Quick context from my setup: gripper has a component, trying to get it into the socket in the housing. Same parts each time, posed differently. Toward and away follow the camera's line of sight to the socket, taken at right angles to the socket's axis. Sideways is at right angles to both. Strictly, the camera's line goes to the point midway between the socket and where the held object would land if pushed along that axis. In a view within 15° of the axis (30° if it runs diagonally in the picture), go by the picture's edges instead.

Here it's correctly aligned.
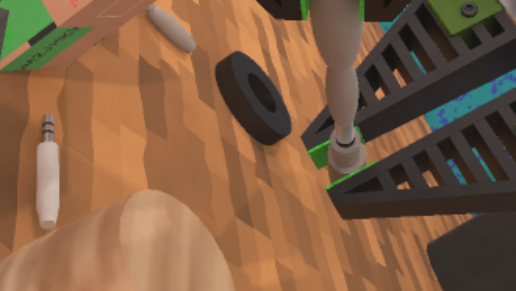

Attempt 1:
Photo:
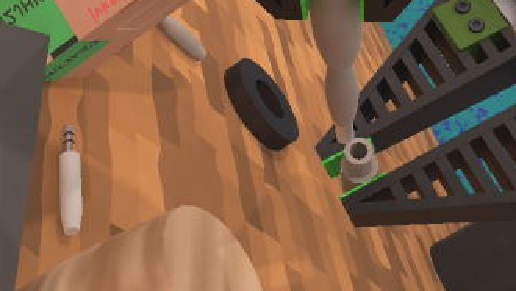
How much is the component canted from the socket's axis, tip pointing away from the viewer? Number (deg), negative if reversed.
0
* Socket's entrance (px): [358, 150]
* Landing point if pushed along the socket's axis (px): [346, 154]
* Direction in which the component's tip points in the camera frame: [0.06, 0.53, 0.84]
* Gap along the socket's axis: 11.2 mm

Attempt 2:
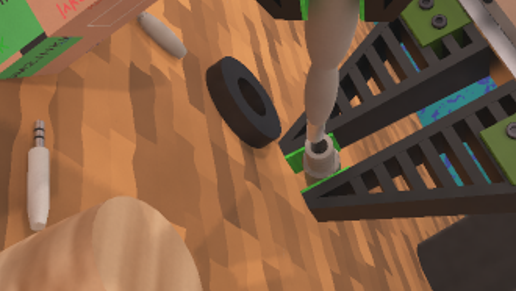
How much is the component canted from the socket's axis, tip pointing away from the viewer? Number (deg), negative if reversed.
1
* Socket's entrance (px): [318, 145]
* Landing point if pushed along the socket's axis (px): [317, 153]
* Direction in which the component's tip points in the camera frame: [-0.07, 0.53, 0.85]
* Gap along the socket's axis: 11.5 mm

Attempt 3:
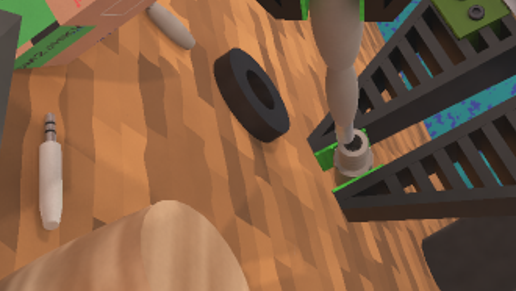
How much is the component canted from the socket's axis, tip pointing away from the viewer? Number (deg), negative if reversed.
-1
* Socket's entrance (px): [352, 142]
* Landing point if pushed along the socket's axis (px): [345, 139]
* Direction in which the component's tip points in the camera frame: [0.06, 0.53, 0.84]
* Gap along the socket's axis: 1.8 mm

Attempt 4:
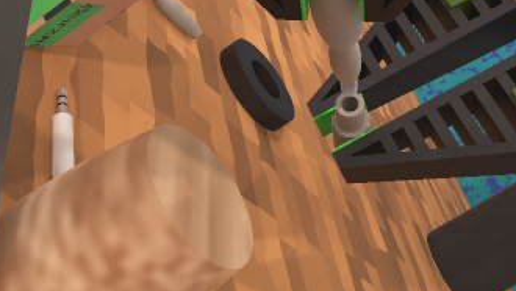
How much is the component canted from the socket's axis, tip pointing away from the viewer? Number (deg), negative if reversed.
13
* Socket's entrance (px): [349, 103]
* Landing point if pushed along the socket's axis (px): [350, 98]
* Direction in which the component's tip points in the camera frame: [0.08, 0.32, 0.94]
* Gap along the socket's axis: 5.8 mm

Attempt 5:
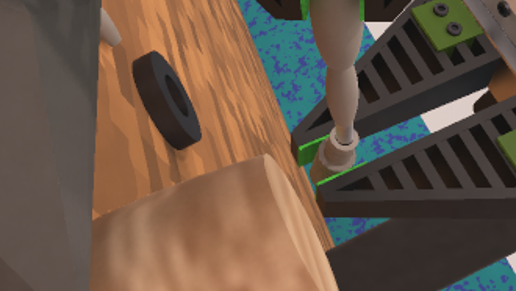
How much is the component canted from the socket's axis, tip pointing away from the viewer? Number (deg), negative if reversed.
7
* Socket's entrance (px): [344, 137]
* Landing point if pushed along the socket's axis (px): [339, 147]
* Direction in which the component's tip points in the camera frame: [0.06, 0.53, 0.84]
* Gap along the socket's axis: 6.6 mm
